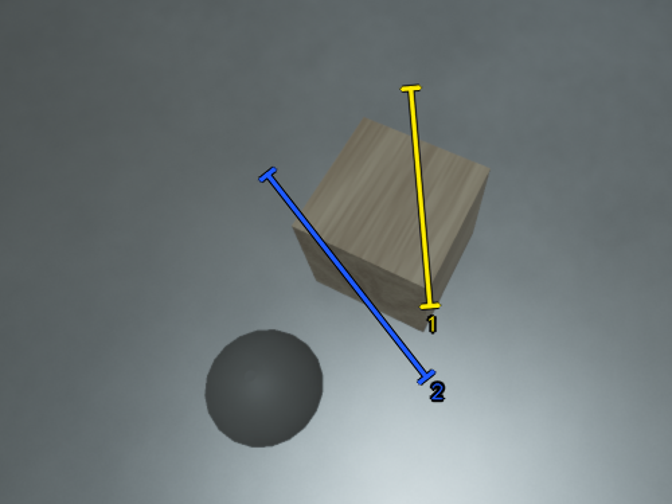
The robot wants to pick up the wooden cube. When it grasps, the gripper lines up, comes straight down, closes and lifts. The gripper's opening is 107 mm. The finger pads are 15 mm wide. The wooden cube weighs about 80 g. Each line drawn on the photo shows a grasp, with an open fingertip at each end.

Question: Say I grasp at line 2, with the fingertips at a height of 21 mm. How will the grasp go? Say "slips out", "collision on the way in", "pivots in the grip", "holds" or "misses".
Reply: holds
